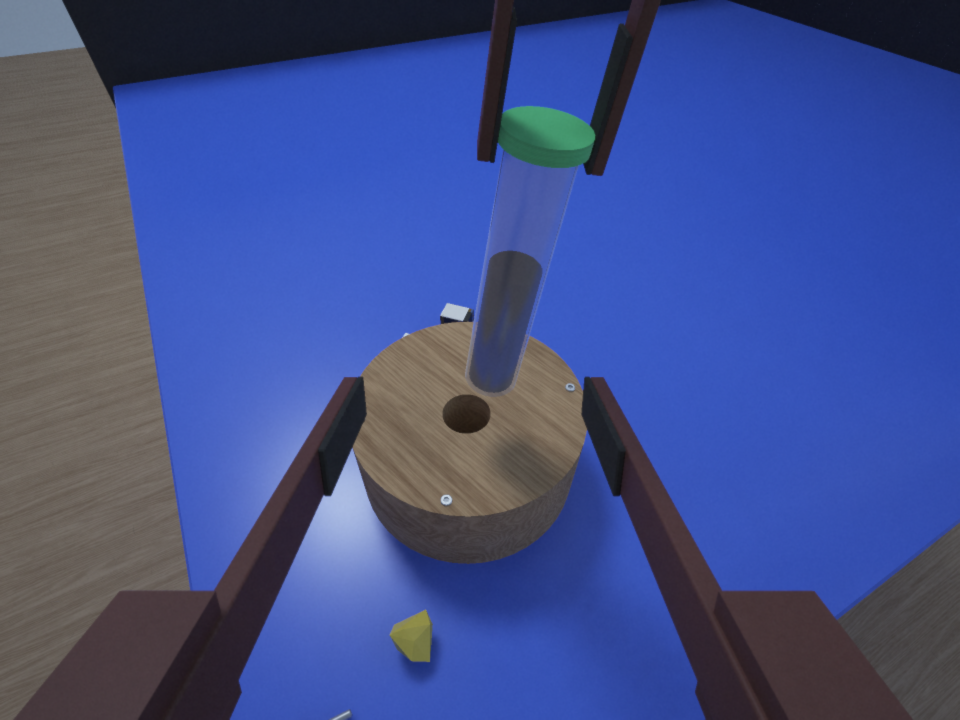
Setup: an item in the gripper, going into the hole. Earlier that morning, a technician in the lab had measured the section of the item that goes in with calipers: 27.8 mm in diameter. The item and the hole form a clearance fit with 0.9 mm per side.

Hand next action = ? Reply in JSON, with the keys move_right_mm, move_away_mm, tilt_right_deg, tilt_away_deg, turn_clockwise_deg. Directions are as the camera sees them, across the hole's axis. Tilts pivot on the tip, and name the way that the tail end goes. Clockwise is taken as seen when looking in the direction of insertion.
{"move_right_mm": -13.3, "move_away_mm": 8.1, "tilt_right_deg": -7, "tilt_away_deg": 0, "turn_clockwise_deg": 0}

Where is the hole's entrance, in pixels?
(466, 413)

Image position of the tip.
(490, 377)

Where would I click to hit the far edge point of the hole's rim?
(467, 394)

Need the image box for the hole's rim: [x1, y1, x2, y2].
[442, 394, 490, 433]

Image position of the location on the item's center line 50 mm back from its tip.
(506, 308)

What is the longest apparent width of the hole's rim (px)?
48 px

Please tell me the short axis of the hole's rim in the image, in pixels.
39 px

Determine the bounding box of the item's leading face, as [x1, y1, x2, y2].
[467, 360, 513, 395]

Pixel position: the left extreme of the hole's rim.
(442, 412)

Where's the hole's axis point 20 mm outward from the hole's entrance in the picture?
(466, 393)

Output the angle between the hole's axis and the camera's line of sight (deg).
36.1°

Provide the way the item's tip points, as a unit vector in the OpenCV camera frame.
[-0.13, 0.67, 0.73]

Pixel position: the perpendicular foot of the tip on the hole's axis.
(466, 365)

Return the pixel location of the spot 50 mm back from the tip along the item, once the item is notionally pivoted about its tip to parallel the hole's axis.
(494, 308)

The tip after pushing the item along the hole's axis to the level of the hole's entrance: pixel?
(488, 424)

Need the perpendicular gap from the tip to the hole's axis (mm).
16 mm
